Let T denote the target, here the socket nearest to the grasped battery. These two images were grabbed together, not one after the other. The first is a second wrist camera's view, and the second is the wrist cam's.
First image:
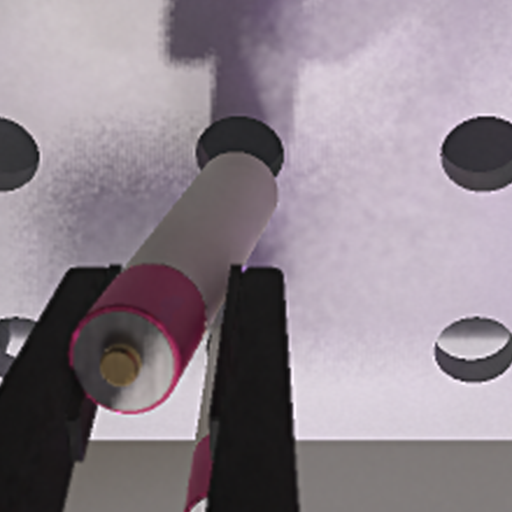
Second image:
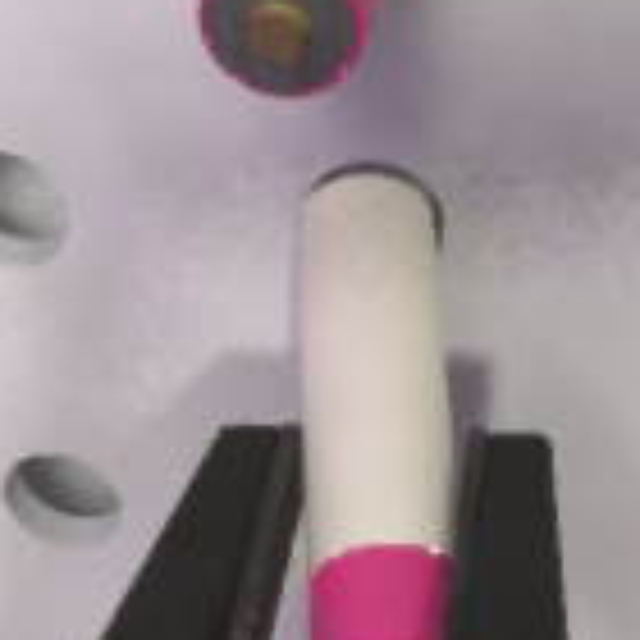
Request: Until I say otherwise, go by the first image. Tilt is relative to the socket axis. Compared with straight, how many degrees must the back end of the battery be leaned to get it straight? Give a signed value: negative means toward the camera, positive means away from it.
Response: +13°
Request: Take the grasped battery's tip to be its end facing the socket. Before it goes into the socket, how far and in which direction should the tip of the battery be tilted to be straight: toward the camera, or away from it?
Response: 13° toward the camera
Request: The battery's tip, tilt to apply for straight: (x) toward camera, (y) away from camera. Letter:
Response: x
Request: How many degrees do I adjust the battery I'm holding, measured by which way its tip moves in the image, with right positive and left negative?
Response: -11°
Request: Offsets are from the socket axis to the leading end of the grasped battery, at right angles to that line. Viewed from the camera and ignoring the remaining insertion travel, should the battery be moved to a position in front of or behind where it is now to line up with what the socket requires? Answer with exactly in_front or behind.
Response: in_front
